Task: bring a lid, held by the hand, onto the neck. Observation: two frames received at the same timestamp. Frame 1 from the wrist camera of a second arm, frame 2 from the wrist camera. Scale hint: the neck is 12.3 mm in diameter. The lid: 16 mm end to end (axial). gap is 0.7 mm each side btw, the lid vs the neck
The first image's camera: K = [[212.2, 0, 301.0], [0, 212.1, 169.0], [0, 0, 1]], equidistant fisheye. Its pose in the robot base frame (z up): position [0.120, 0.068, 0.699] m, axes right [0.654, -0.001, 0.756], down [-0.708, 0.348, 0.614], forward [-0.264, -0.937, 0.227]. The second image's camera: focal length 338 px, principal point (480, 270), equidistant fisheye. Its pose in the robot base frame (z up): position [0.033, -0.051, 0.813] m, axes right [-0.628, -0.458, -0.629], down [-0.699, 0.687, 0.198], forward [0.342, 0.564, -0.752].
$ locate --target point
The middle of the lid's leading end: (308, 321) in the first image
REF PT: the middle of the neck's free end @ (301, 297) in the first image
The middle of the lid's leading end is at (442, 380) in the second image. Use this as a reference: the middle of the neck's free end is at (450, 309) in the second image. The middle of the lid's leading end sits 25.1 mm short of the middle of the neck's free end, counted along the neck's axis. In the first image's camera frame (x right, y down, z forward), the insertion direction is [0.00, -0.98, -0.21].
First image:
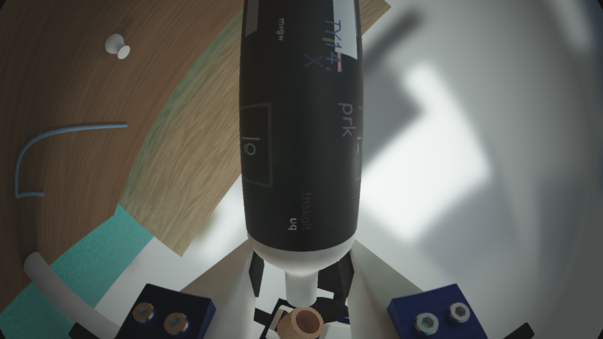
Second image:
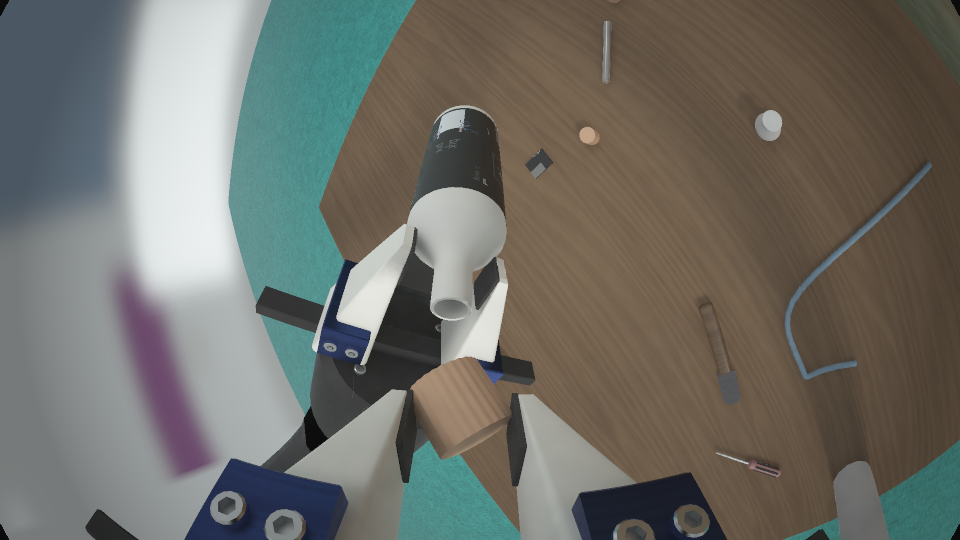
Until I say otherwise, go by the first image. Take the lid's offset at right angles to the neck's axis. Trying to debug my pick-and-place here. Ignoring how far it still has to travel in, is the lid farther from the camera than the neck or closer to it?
Farther
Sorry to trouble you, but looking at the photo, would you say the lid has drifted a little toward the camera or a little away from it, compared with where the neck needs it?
away
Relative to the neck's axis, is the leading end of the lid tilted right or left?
Right
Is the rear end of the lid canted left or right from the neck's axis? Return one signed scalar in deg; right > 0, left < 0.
-30
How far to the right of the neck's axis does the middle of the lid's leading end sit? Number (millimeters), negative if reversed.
3.1
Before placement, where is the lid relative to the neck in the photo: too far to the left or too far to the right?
It's too far to the right.
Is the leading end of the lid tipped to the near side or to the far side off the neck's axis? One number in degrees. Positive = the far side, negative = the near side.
-12
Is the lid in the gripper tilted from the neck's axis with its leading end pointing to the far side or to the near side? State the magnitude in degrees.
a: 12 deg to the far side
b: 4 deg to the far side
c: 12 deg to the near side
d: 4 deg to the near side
c
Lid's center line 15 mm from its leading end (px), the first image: (293, 330)
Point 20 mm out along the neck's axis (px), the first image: (301, 324)
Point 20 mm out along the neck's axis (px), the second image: (446, 372)
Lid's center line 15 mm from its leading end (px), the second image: (475, 434)
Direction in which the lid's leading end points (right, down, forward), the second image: [-0.52, -0.68, 0.51]
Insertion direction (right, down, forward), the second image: [0.00, -0.75, 0.66]
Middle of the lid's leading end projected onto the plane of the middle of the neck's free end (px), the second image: (448, 295)
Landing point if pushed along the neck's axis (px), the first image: (309, 287)
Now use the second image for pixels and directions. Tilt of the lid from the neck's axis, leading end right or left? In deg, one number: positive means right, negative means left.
-32
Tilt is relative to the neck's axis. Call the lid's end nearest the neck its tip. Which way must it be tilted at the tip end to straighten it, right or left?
right
